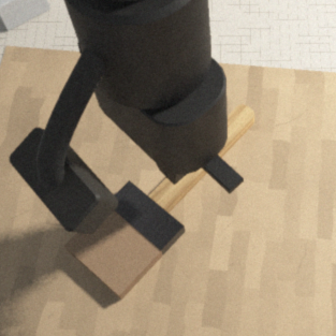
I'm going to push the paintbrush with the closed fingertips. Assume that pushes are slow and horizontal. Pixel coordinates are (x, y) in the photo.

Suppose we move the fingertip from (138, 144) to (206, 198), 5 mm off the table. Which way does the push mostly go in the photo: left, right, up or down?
right

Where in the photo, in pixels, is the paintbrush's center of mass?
(155, 207)

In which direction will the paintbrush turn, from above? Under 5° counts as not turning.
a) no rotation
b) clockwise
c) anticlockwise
b
